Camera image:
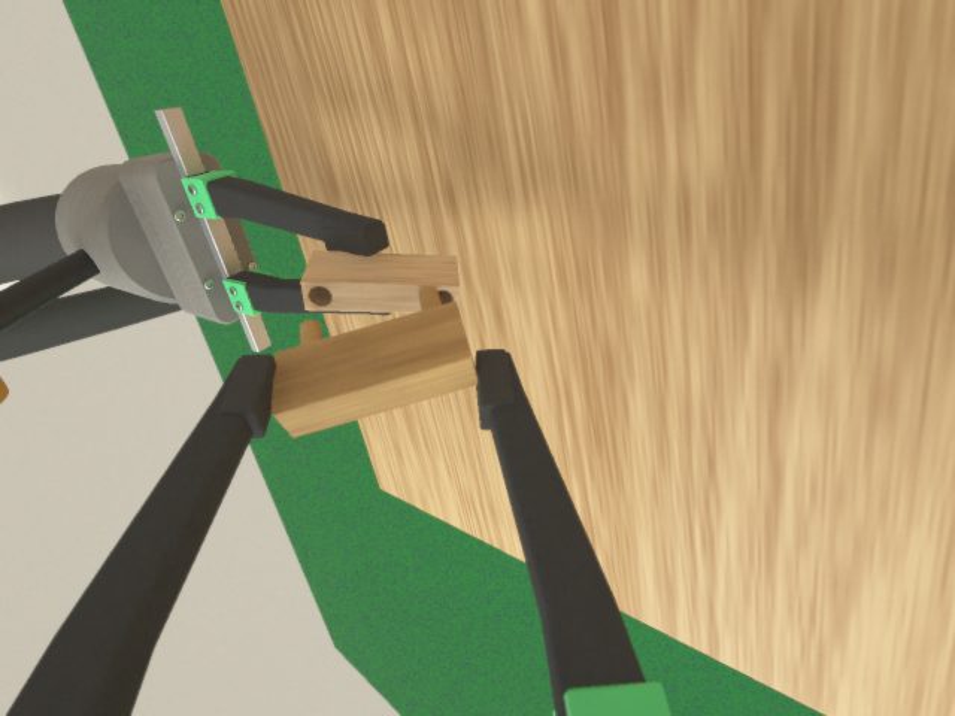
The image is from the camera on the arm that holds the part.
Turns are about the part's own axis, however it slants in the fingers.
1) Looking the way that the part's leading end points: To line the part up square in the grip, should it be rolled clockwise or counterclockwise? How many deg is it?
13 deg clockwise
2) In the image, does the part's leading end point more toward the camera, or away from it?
away
